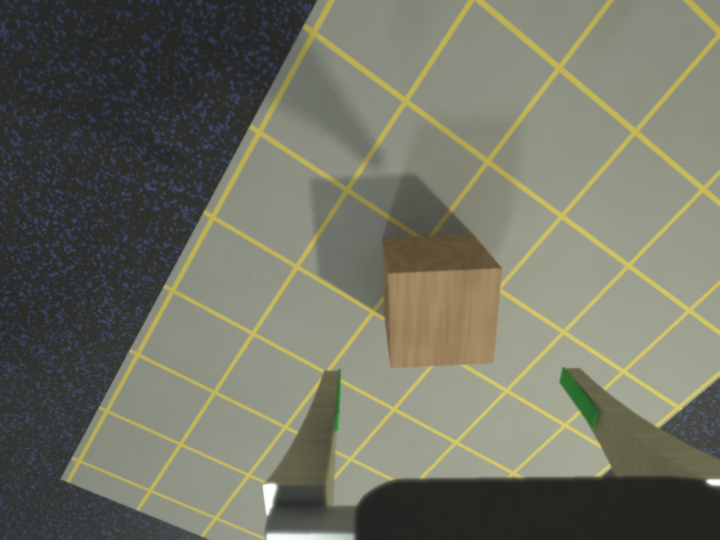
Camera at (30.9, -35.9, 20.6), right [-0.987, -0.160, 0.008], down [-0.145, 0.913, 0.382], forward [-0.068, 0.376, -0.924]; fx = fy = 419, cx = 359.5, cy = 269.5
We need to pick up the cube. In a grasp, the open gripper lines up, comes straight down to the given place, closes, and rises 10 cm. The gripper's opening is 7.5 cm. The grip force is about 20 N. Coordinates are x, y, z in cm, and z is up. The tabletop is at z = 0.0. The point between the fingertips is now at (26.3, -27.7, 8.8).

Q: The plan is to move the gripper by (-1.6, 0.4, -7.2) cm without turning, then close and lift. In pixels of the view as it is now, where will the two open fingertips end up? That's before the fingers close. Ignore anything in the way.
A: (377, 298) and (524, 297)

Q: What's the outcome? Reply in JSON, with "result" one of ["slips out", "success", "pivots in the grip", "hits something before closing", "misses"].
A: {"result": "success"}
